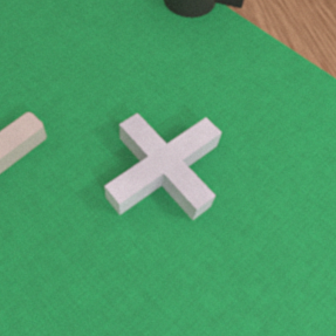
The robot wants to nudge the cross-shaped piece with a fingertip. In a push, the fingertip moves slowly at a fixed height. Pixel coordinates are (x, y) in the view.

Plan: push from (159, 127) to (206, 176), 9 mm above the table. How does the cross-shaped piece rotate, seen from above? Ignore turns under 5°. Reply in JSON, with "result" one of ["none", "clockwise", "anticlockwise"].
{"result": "clockwise"}
